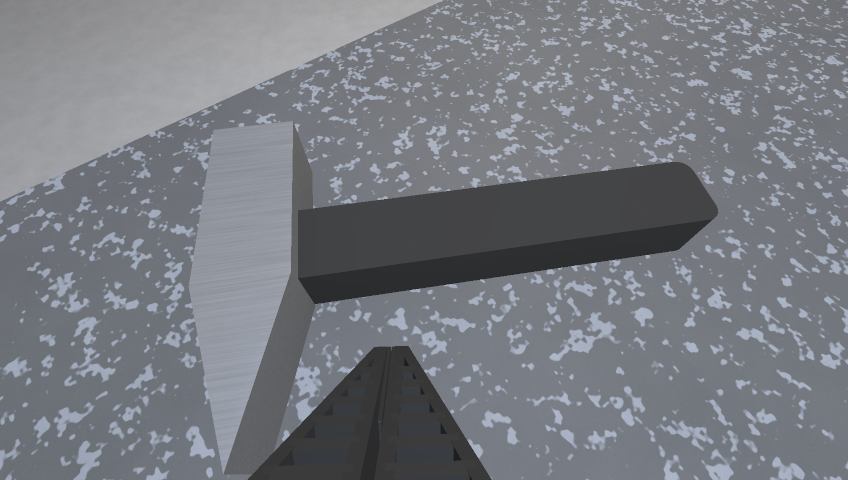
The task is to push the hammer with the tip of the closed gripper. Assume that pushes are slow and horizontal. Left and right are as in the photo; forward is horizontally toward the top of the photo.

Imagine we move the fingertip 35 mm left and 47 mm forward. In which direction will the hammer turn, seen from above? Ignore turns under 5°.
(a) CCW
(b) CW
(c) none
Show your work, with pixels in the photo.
The push goes from [391, 356] to [305, 233].
In the photo, it goes mostly up.
The center of mass is at [281, 247]. Projected to the push's height, it's at [283, 251].
The push's line passes right of the center of mass.
Pushing up, right of the center of mass, turns it counterclockwise.
Answer: a
